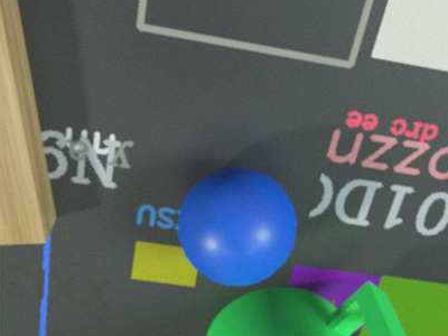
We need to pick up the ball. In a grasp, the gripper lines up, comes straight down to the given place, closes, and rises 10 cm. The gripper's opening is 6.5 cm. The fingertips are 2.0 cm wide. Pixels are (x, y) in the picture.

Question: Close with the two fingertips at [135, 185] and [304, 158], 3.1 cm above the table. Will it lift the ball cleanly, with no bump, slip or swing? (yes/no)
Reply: no
